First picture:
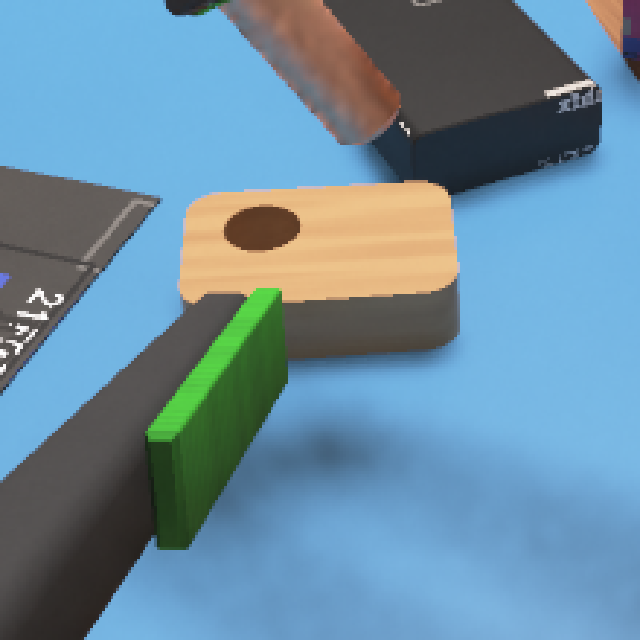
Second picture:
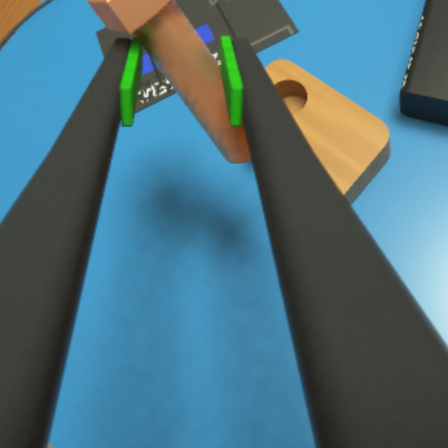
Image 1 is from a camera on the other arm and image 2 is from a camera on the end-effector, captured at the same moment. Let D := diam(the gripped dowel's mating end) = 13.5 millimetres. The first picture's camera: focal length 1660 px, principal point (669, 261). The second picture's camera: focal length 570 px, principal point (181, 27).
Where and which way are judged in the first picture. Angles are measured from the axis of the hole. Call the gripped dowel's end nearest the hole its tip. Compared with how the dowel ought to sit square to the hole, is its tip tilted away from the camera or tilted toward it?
Toward it

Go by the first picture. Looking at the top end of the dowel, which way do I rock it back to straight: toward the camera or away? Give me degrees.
Toward the camera, 9°

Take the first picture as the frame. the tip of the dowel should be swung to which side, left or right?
left

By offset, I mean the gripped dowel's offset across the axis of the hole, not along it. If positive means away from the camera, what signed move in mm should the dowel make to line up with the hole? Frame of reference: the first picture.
+33.9 mm

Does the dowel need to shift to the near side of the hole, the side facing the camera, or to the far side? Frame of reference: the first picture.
far

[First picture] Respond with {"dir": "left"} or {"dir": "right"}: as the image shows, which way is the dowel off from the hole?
{"dir": "right"}
